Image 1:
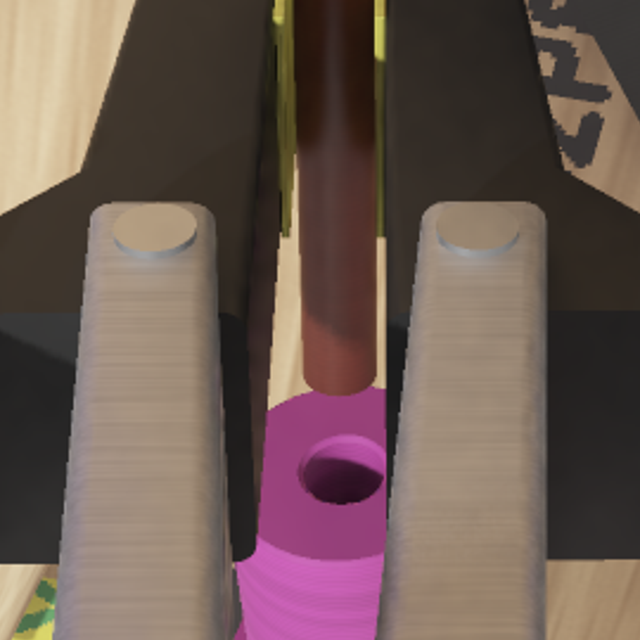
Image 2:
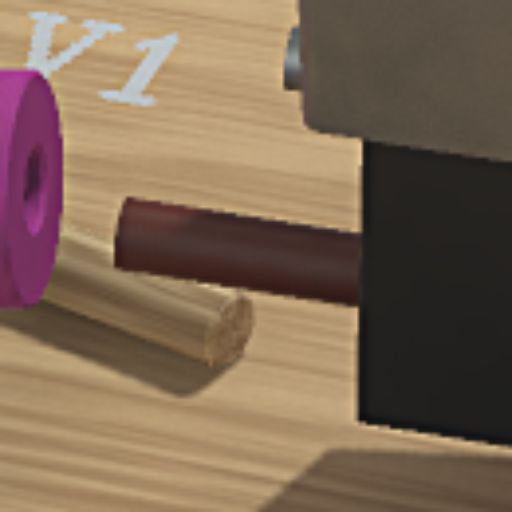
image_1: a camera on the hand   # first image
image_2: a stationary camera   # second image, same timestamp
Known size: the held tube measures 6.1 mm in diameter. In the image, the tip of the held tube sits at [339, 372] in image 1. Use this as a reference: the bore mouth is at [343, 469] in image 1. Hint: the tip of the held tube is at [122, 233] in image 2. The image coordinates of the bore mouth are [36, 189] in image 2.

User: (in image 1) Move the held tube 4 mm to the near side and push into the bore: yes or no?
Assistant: No. Tilt the held tube's rear end 3.6 deg left and 5.9 deg to the near side, pivoting on its tip. Then make that move, and slide it straight in.
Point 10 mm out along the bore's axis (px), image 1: [335, 383]
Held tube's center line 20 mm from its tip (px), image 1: [336, 168]
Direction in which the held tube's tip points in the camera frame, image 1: [-0.01, 0.86, 0.51]
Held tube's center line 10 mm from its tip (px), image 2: [240, 251]
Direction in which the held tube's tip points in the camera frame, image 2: [-0.97, -0.15, 0.19]
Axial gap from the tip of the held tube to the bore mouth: 7 mm
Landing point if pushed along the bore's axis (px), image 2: [43, 230]
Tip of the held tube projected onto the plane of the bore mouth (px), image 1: [345, 429]
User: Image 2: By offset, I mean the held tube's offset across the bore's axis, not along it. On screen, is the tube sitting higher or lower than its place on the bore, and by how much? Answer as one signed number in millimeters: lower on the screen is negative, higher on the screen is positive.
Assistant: -3 mm
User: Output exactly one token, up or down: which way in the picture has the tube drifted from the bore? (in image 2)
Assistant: down
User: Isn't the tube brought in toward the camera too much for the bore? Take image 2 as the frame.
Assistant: No
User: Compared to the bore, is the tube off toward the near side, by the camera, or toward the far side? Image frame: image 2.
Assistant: Toward the far side, 3 mm.
